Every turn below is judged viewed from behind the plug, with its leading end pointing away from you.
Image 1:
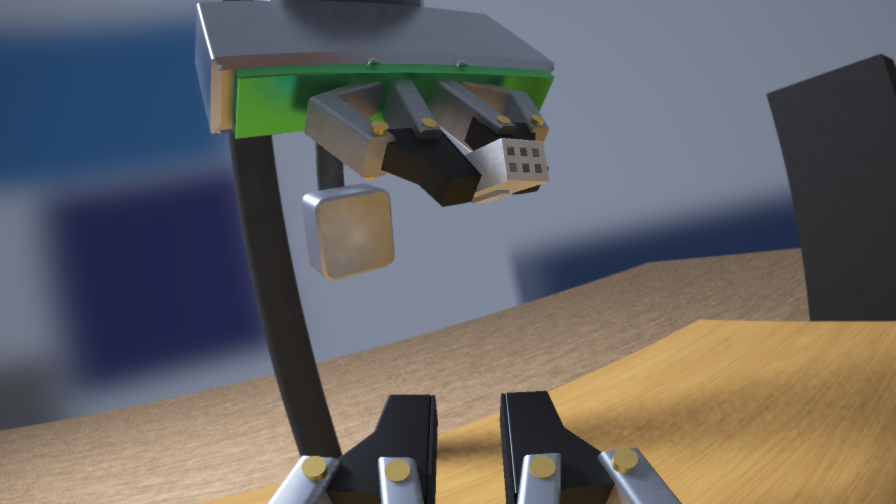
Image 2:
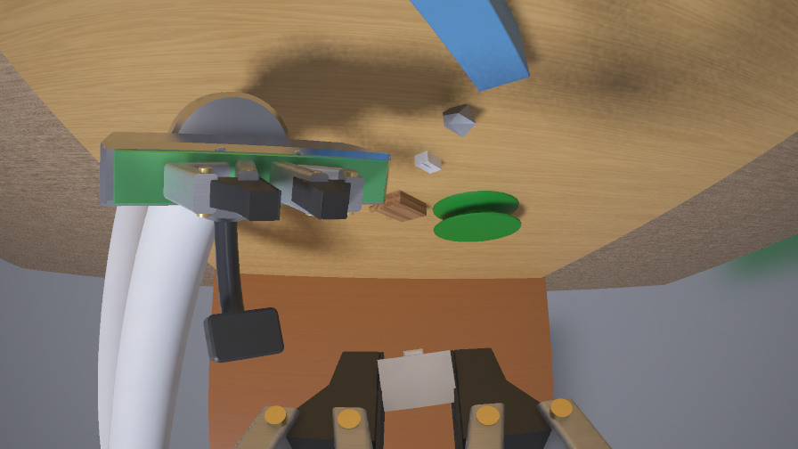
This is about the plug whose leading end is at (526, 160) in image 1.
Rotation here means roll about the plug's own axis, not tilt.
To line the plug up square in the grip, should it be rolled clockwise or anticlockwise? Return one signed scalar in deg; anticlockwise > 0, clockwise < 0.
-7
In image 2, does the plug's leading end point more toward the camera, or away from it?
Away
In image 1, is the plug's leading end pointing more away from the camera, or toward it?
Toward
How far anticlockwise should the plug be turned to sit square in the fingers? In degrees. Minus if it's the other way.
-7
